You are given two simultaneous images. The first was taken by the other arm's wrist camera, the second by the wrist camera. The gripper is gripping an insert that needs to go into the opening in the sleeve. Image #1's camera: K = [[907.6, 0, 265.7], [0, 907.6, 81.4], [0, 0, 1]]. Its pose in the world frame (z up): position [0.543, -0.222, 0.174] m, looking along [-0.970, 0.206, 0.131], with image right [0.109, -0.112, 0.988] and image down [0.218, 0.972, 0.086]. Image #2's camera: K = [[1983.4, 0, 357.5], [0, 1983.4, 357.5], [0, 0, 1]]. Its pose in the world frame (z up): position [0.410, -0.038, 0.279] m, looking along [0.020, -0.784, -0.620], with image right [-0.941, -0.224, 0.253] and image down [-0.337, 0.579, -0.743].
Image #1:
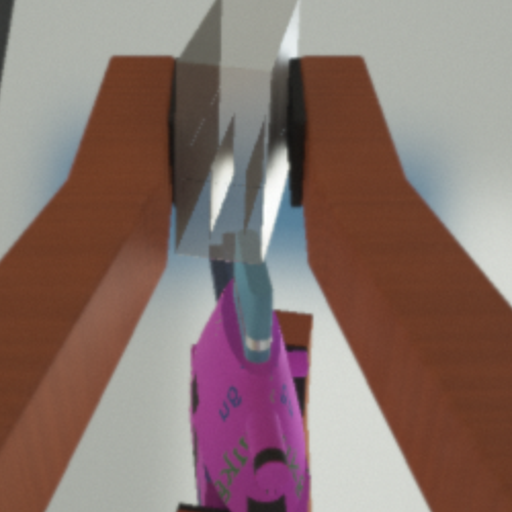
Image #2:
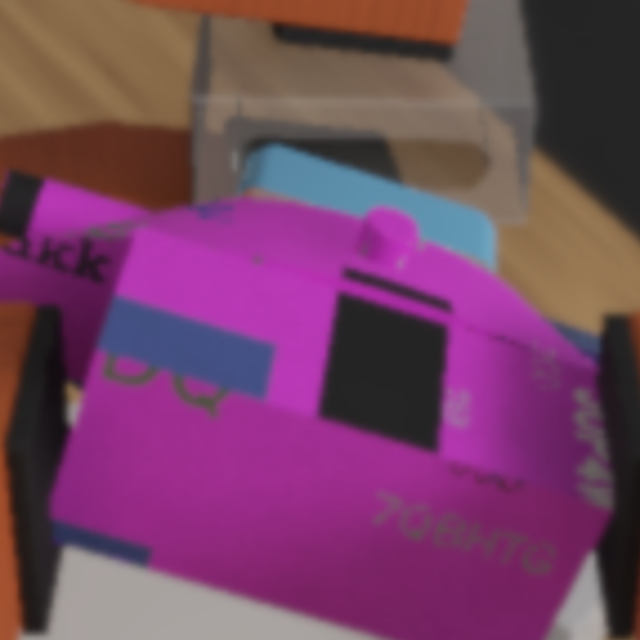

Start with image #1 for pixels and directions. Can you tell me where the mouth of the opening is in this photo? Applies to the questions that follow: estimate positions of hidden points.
[237, 204]
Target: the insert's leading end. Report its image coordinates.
[254, 260]
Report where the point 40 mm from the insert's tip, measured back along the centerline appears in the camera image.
[241, 471]
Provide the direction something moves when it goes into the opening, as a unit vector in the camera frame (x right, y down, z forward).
[0.04, -0.91, -0.42]
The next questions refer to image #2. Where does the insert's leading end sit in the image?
[372, 196]
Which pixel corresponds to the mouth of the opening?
[361, 163]
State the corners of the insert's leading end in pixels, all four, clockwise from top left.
[263, 140], [493, 215], [478, 250], [251, 177]
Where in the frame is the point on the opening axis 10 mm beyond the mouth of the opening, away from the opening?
[361, 225]
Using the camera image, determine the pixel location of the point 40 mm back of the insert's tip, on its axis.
[321, 518]
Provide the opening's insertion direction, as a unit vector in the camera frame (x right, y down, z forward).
[0.00, -0.57, 0.82]
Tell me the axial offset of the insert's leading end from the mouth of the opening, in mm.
10.0 mm
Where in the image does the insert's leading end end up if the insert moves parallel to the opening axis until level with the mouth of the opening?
[370, 135]
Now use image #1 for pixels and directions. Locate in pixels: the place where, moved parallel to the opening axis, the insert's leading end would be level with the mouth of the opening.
[256, 204]
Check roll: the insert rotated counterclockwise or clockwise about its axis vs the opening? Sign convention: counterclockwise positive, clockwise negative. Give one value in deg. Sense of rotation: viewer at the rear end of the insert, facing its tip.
-17
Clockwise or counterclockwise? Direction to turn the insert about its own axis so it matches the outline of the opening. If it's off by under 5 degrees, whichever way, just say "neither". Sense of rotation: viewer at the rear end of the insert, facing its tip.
counterclockwise
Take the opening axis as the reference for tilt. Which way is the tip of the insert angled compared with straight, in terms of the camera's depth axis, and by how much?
Away from the camera, 5°
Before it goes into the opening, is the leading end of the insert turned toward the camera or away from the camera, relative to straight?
away
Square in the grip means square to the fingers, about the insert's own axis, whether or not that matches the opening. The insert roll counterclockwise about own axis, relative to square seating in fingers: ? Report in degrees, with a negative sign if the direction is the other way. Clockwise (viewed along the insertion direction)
-17
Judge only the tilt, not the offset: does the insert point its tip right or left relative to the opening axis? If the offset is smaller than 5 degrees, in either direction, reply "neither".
neither
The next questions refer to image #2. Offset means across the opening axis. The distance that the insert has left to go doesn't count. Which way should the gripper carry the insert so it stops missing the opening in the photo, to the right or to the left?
It should carry it to the left.
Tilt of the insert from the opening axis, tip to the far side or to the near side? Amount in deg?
0 degrees
